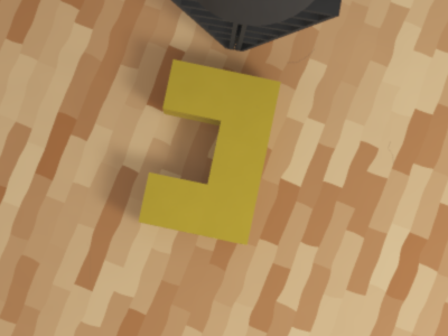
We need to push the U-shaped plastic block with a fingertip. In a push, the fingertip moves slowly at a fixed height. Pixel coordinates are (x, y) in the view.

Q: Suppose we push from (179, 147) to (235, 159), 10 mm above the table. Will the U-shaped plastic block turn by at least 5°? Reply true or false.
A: false

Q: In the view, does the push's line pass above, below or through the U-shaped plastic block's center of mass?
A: Through it

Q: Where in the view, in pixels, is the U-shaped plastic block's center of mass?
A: (216, 155)
